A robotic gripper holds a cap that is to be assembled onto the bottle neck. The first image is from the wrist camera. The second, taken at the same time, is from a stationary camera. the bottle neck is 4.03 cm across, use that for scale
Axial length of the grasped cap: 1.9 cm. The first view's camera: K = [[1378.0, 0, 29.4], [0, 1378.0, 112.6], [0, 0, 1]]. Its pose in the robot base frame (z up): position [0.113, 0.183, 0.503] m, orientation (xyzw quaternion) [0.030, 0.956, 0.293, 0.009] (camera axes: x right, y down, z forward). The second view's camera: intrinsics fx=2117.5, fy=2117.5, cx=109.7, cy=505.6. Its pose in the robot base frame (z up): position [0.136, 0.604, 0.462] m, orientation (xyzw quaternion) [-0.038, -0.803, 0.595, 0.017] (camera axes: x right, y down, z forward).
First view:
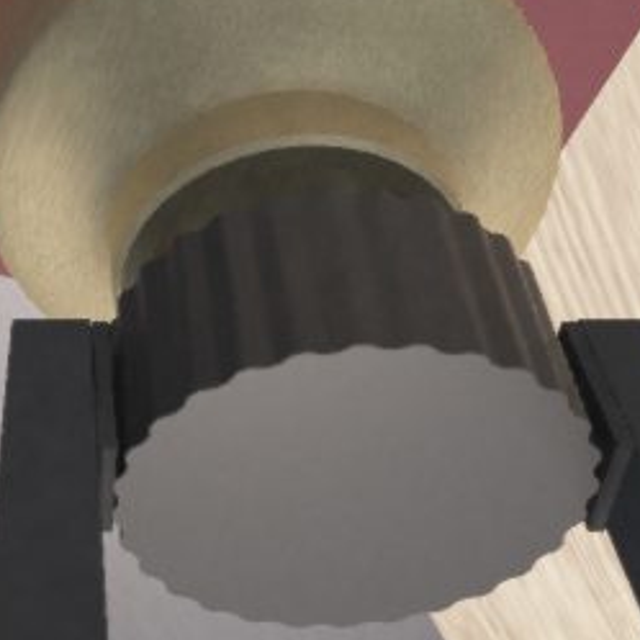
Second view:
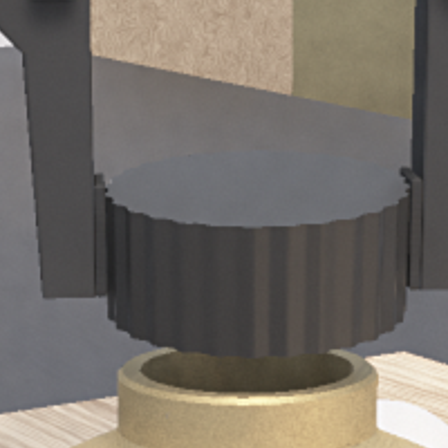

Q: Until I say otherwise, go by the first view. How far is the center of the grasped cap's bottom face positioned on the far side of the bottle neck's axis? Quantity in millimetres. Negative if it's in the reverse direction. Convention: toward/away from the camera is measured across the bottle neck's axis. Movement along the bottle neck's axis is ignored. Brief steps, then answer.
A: The first view: leading end at (320, 345), bottle neck at (294, 286)
The second view: leading end at (255, 309), bottle neck at (247, 367)
Let g be the gap along the axis, d the offset away from the first view's camera, and s the offset to the right in the first view
s ≈ 1.3 mm
In the first view it looks 6.5 mm out along the axis: 0.67 g + 0.74 d = 6.5
In the second view it looks 8.9 mm out along the axis: 0.97 g - 0.21 d + 0.08 s = 8.9
Solving: g = 9.2 mm, d = 0.5 mm
=> 0.5
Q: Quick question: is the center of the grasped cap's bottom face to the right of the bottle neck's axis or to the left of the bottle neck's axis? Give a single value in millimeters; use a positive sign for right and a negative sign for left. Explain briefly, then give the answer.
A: Leading end at (320, 345), bottle neck at (294, 286)
Gap along the axis ≈ 9.2 mm
Pushed straight on, it lands at (306, 287)
Its miss has a component of 11.4 px right
Scale that way ≈ 9.11 px/mm
Offset = 11.4 / 9.11 = 1.3 mm
=> 1.3
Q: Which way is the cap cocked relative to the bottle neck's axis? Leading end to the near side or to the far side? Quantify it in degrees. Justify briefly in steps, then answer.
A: Leading end at (320, 345)
10 mm back along its center line: (335, 422)
If it were straight, that would be at (337, 415)
The difference has a component of 6.9 px to the far side
At about 6.94 px/mm, that's 6.9 / 6.94 = 1.0 mm
Its tail end leans asin(1.0 / 10) = 6° that way, so its leading end points to the near side
=> near side, 6 degrees
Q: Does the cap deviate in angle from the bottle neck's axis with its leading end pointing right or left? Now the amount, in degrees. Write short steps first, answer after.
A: Leading end at (320, 345)
10 mm back along its center line: (335, 422)
If it were straight, that would be at (337, 415)
The difference has a component of 3.6 px left
At about 10.14 px/mm, that's 3.6 / 10.14 = 0.4 mm
Its tail end leans asin(0.4 / 10) = 2° that way, so its leading end points right
=> right, 2 degrees
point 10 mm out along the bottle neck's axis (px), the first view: (309, 350)
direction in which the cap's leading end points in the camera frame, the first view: [0.01, -0.64, 0.76]
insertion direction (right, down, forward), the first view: [0.00, -0.56, 0.83]
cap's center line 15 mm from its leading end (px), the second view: (256, 214)
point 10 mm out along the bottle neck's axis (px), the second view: (247, 304)
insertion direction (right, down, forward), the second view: [0.02, 0.96, 0.29]
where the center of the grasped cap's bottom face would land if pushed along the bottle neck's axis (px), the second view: (255, 367)
